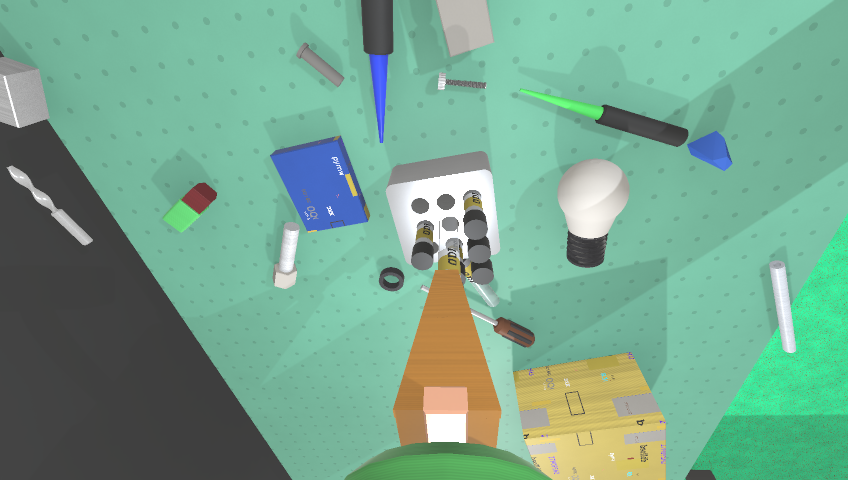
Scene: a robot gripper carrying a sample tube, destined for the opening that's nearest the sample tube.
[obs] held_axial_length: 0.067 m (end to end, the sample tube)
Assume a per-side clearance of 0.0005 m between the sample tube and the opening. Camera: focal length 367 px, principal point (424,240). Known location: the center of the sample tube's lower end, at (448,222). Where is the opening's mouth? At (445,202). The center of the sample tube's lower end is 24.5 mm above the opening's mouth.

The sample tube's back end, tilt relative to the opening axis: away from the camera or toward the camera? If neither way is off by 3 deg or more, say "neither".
neither

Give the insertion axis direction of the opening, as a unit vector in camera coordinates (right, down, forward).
[0.06, -0.56, 0.82]

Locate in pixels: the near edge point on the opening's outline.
(446,193)

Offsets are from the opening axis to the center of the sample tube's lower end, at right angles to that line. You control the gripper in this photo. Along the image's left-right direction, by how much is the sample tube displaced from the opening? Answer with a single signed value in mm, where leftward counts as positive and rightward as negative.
-1.5 mm

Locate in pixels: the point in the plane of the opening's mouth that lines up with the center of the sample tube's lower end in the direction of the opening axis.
(448,202)
